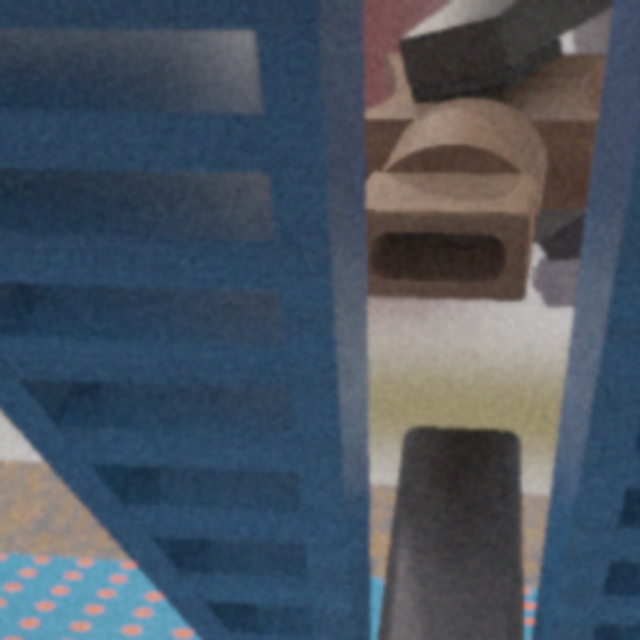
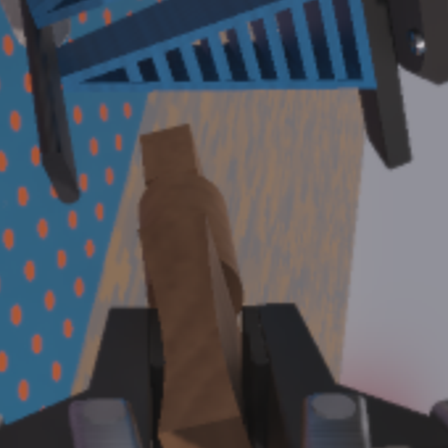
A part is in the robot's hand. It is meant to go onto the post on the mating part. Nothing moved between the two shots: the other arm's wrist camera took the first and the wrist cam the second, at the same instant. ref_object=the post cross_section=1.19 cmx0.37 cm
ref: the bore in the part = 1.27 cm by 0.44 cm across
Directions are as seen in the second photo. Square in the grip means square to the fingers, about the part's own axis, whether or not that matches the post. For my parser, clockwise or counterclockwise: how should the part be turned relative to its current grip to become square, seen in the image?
clockwise
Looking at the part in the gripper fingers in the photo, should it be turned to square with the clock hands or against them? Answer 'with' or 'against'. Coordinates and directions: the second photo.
with
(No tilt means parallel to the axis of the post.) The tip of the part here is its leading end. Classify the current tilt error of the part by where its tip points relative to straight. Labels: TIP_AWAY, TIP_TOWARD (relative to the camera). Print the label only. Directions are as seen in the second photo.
TIP_AWAY
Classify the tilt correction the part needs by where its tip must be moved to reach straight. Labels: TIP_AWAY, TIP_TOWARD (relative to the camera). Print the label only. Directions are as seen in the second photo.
TIP_TOWARD
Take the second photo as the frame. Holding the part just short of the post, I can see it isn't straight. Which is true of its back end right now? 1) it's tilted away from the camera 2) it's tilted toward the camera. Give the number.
2
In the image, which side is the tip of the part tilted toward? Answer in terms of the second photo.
Right
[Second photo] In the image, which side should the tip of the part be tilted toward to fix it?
Left
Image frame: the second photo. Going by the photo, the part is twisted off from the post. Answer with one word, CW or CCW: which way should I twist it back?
CCW
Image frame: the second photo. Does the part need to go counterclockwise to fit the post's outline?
Yes
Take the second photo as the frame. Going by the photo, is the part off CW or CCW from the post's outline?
It's off 2° CW.
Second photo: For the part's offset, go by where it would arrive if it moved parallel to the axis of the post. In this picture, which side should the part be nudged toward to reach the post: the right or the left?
It should be nudged toward the left.
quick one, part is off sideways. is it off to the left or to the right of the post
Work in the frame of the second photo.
to the right
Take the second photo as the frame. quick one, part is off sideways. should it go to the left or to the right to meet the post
to the left
